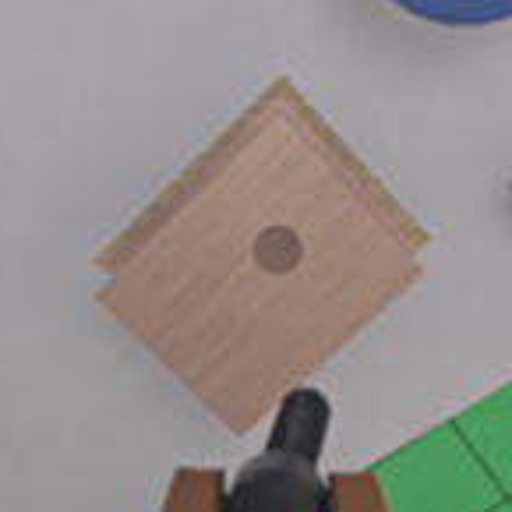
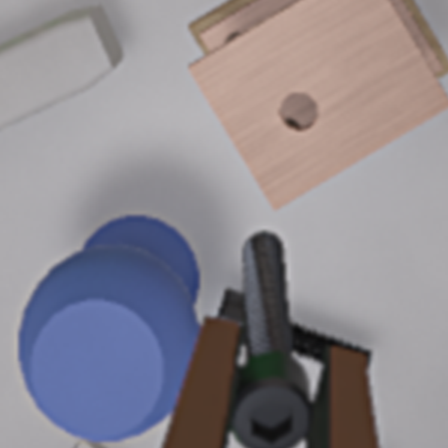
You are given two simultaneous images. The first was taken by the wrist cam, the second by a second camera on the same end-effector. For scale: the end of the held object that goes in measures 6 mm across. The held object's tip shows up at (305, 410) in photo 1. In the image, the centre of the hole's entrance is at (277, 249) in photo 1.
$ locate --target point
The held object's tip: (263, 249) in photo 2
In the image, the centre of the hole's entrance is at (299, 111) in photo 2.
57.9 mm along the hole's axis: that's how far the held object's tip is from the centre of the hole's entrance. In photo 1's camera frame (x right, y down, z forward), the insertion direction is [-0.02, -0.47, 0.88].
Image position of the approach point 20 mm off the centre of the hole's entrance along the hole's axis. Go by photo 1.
(276, 286)
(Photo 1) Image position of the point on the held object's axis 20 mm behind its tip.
(286, 471)
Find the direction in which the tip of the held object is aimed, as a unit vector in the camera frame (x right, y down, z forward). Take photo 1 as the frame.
[0.09, -0.43, 0.90]
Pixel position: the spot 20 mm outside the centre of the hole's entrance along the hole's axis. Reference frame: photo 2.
(294, 158)
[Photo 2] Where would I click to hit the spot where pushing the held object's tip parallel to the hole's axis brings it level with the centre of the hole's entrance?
(284, 88)
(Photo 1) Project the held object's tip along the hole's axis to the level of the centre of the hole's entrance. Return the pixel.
(301, 273)
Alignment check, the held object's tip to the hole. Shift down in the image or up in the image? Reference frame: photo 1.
Up
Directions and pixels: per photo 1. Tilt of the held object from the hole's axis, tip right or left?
Right
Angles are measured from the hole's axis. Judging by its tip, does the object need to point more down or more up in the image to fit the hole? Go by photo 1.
up
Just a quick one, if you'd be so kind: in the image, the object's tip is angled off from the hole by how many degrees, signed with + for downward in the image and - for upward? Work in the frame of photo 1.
+2.9°
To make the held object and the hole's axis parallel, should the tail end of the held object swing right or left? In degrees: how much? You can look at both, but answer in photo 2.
5.8° left
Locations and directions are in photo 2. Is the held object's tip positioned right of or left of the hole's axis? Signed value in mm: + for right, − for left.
-3
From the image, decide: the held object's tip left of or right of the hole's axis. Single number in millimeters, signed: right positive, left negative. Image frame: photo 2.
-3
